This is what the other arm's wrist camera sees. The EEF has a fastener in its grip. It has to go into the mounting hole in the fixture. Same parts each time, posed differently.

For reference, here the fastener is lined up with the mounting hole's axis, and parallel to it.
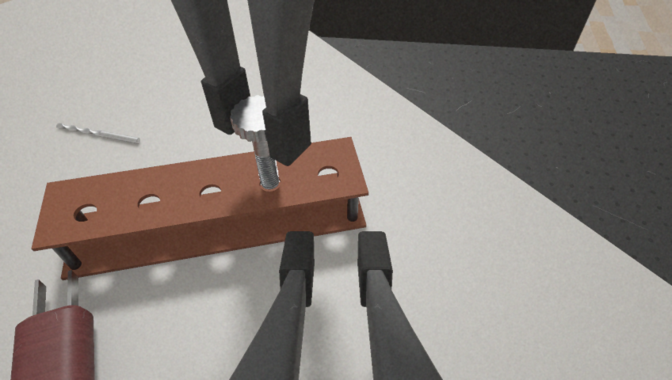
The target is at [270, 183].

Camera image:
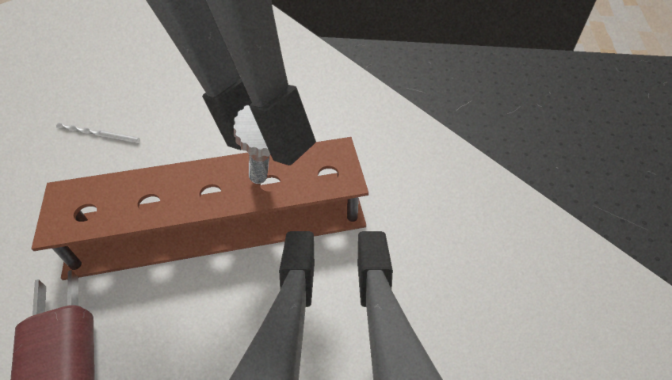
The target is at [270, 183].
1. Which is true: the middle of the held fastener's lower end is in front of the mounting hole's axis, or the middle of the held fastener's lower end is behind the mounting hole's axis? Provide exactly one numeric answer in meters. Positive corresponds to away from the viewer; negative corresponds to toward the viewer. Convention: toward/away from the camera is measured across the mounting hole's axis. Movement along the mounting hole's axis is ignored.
0.0025
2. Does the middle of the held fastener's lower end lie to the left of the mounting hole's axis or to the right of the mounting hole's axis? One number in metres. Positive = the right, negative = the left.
-0.0044
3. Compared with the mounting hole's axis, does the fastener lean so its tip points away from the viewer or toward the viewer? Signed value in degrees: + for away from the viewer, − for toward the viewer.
16

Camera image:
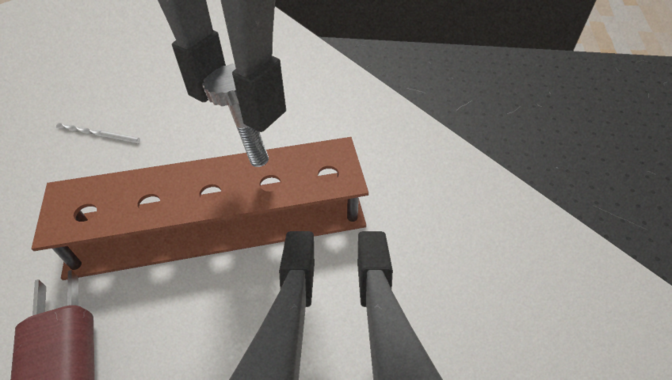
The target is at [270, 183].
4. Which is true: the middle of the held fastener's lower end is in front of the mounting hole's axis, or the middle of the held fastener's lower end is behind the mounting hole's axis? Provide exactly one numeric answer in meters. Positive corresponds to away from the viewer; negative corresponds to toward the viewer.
0.0028
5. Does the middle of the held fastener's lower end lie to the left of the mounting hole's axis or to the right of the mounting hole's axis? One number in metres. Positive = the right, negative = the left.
-0.0024
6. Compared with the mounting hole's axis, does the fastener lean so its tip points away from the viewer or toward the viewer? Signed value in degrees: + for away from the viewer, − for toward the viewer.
-8

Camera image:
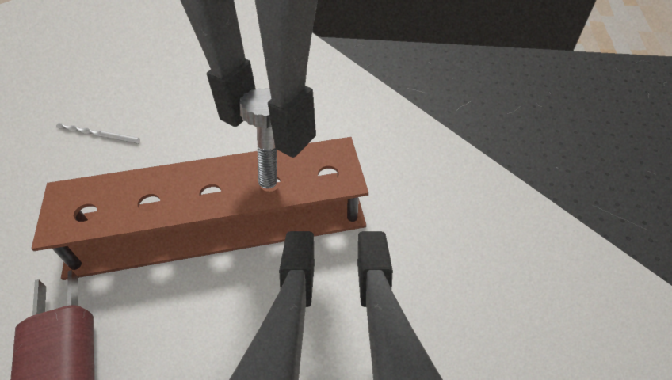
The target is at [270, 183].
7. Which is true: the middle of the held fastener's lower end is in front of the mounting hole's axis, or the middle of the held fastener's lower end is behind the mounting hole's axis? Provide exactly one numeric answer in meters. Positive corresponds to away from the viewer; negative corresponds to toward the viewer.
-0.0012
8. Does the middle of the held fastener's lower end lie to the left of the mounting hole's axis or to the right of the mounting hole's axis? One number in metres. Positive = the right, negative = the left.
-0.0010
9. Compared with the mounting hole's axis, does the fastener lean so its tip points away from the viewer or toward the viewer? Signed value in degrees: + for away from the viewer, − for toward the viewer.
-8

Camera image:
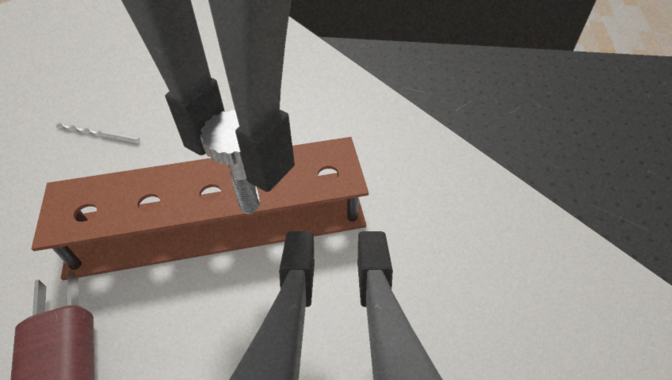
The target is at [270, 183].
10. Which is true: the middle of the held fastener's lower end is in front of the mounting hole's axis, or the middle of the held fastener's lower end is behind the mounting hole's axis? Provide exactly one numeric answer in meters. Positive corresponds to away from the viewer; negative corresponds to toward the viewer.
-0.0188
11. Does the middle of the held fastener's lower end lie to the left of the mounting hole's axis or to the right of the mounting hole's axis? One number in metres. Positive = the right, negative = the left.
-0.0099
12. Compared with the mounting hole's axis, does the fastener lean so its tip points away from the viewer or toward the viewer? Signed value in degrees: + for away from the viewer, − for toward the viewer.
1

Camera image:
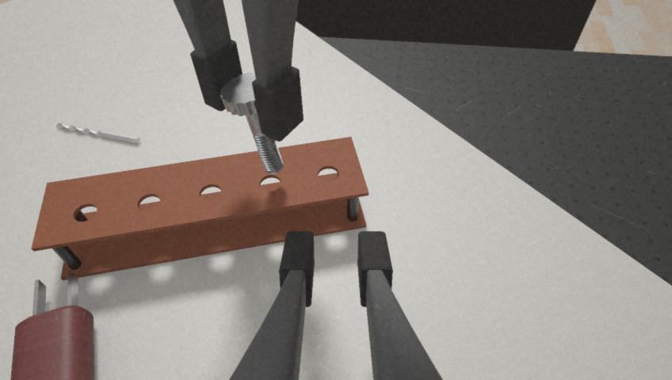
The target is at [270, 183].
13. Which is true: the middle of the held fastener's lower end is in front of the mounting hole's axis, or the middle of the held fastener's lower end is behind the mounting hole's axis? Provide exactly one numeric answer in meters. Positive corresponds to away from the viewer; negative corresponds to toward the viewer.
0.0000
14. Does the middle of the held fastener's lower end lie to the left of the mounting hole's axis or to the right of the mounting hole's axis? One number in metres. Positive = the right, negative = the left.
0.0029
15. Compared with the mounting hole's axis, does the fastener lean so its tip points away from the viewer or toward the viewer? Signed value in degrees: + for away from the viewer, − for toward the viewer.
-6
